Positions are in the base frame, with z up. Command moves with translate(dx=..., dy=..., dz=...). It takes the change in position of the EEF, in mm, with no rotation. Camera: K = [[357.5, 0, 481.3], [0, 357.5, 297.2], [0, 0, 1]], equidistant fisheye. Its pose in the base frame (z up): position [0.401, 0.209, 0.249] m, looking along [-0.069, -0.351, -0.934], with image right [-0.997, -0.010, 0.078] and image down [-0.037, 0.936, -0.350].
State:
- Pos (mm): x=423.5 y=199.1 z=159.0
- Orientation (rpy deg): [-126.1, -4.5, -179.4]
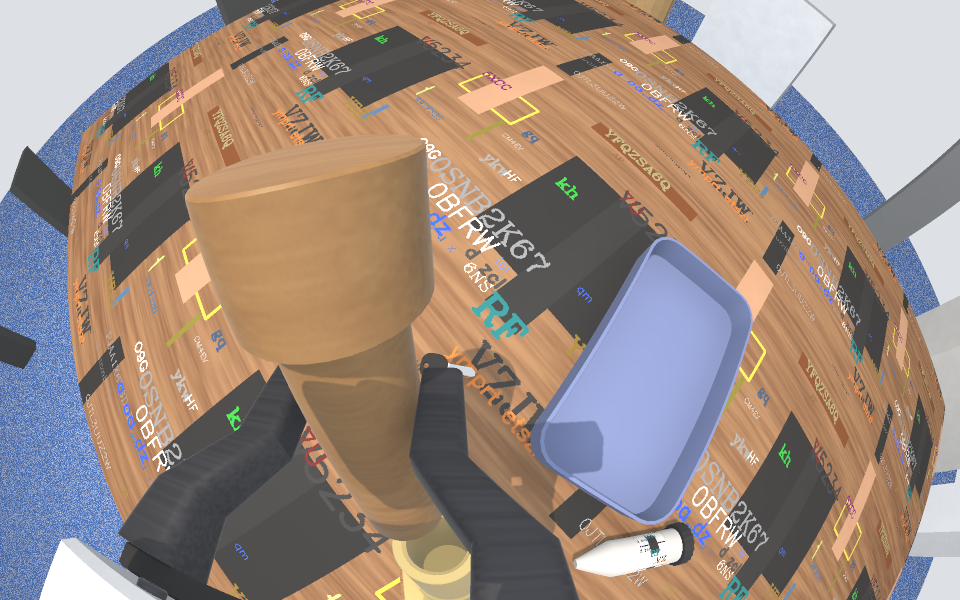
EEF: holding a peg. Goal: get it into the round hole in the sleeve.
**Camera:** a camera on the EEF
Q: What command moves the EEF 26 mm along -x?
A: translate(dx=-26.0, dy=0.0, dz=0.0)

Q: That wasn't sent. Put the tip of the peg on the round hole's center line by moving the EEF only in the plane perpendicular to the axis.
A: translate(dx=-6.4, dy=0.8, dz=1.4)
